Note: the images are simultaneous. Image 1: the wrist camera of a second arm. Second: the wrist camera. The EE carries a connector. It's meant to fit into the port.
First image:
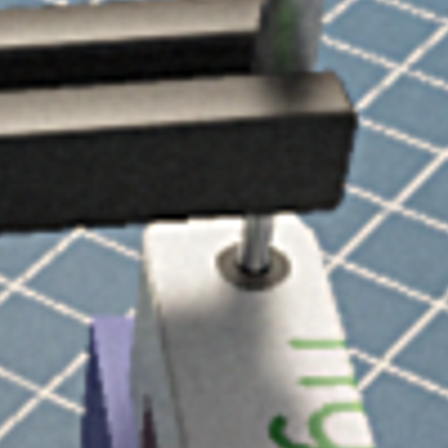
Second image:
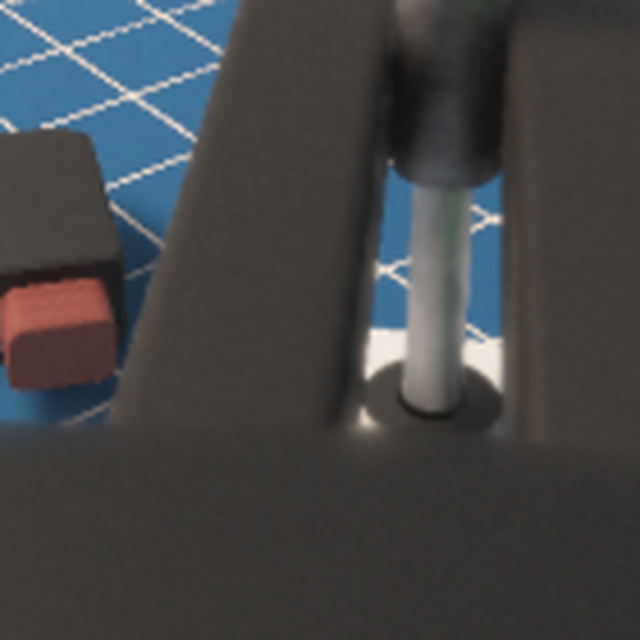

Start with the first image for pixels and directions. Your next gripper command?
It's lined up and straight, so guide it straight in.
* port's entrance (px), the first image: [253, 264]
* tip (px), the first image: [252, 264]
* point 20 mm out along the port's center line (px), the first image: [274, 126]
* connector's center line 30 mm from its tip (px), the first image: [286, 51]
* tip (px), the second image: [432, 399]
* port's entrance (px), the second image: [431, 400]
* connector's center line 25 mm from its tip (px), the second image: [450, 63]
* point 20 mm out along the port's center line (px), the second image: [444, 135]
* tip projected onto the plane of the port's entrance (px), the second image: [432, 401]
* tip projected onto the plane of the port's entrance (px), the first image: [251, 265]
